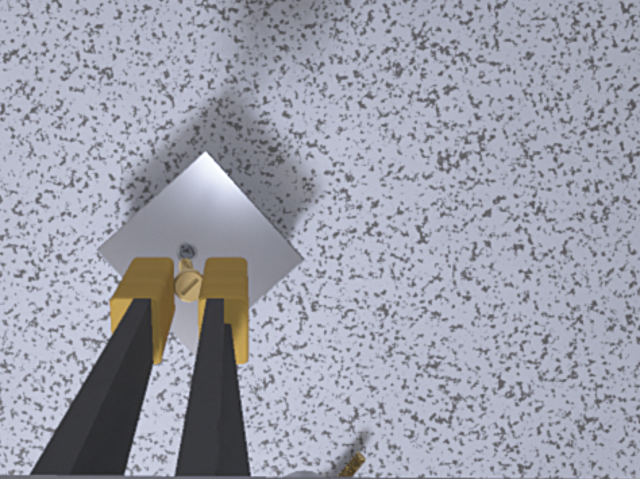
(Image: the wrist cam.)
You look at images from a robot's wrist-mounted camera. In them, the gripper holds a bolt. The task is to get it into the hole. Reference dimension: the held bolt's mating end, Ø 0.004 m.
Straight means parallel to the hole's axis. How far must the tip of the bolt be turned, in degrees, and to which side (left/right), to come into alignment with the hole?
8.2 degrees, right
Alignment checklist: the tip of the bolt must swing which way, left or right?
right
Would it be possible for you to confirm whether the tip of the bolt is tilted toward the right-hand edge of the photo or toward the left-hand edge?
It is tilted toward the left-hand edge.
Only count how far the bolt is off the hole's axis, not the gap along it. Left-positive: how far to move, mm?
0.8 mm
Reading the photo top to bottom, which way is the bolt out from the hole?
Toward the bottom
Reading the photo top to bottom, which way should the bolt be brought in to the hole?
Toward the top
